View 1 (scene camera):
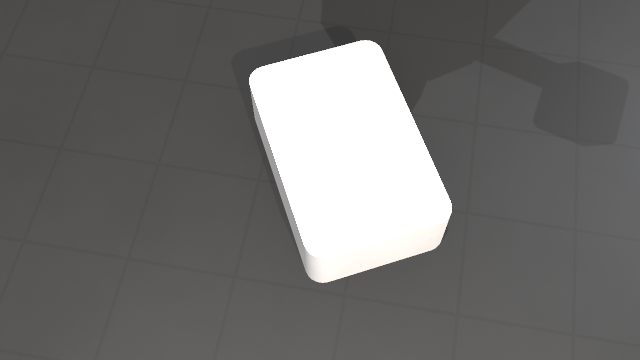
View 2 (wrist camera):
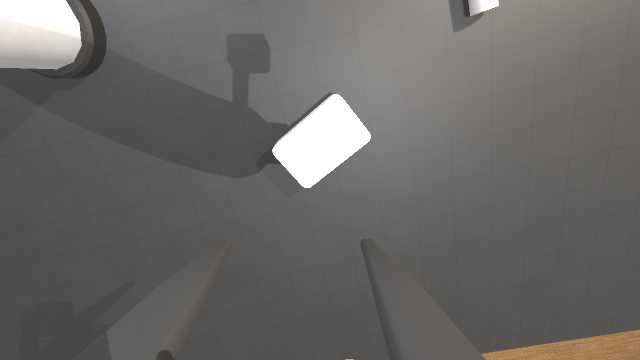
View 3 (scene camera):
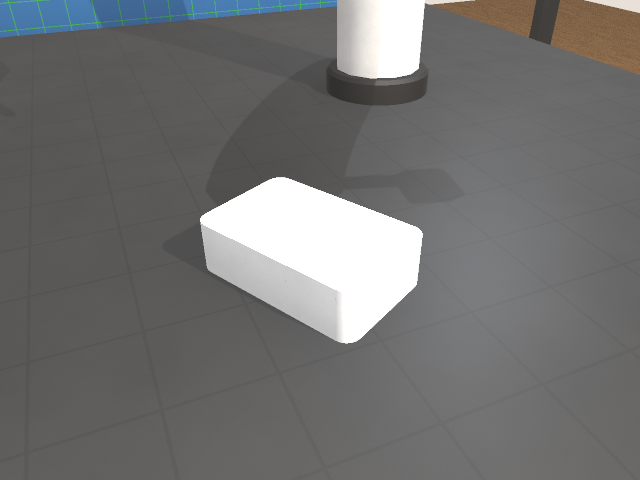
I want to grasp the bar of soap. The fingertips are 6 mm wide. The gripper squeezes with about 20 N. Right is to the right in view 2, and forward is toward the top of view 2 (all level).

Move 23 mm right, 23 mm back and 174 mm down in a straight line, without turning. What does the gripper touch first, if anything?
The bar of soap
